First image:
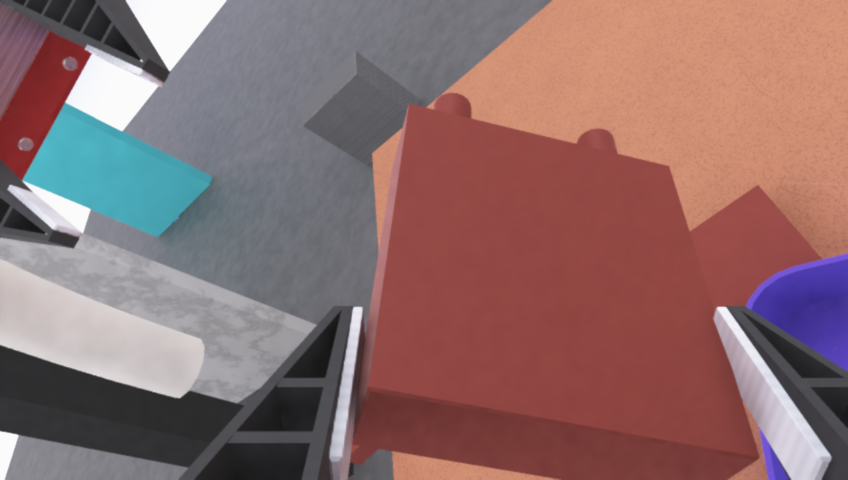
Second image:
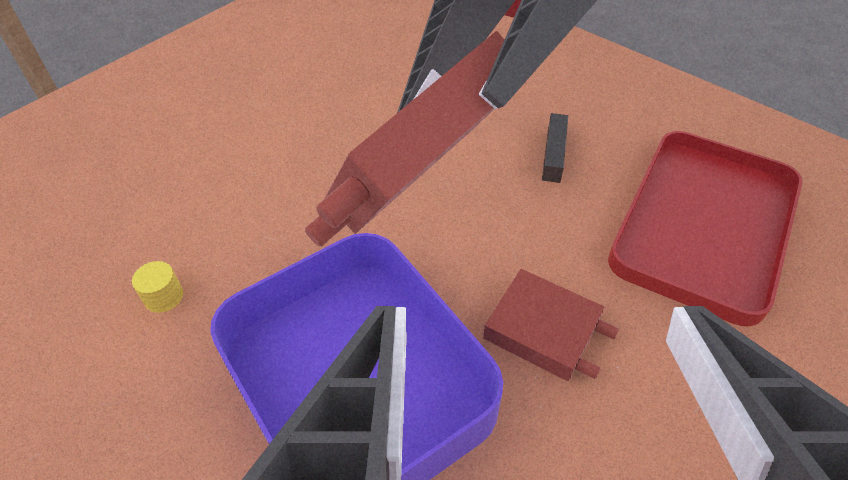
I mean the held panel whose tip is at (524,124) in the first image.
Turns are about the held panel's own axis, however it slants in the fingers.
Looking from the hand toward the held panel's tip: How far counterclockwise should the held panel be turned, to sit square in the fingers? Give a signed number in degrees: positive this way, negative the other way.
13

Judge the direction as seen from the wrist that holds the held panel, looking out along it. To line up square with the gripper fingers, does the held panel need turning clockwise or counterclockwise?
counterclockwise
